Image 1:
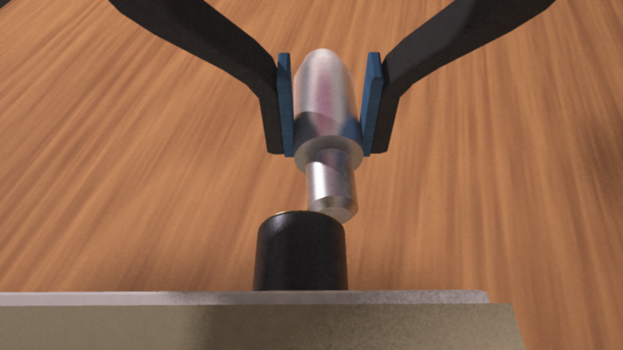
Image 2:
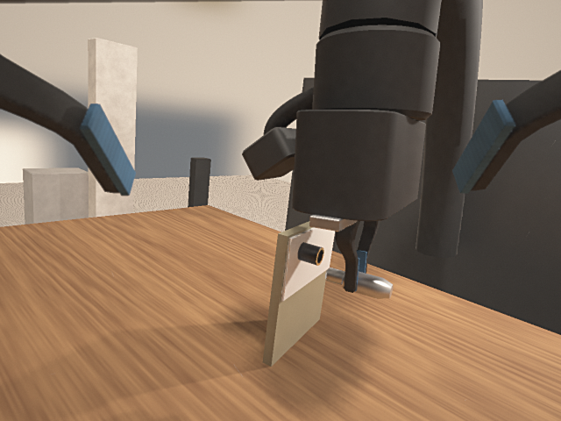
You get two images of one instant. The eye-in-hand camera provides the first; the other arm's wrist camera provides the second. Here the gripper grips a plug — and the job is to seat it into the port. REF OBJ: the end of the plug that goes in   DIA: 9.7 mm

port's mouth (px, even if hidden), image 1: [301, 234]
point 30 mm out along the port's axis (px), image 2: [360, 268]
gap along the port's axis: 9.0 mm
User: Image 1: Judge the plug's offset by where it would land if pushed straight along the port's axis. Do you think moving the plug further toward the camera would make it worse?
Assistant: No
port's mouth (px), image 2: [320, 256]
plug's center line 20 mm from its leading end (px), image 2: [354, 281]
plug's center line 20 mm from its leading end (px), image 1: [327, 137]
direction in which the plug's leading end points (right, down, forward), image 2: [-0.88, -0.18, 0.44]
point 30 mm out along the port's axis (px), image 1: [303, 104]
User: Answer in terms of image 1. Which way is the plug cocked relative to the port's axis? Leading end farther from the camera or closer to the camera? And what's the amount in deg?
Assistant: 1° farther
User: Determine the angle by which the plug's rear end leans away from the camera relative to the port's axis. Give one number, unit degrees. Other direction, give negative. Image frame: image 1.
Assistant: -1
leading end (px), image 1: [333, 216]
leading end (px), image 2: [326, 273]
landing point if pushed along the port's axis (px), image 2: [315, 270]
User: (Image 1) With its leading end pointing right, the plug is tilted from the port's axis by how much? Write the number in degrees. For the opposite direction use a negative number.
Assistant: +2
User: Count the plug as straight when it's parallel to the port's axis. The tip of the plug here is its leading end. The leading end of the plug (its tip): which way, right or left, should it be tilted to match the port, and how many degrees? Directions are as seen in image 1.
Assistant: Left, 2°
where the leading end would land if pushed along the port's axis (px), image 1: [335, 260]
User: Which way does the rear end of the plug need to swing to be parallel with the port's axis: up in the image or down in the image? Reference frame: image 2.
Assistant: down
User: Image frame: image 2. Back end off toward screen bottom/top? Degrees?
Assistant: Toward screen top, 2°
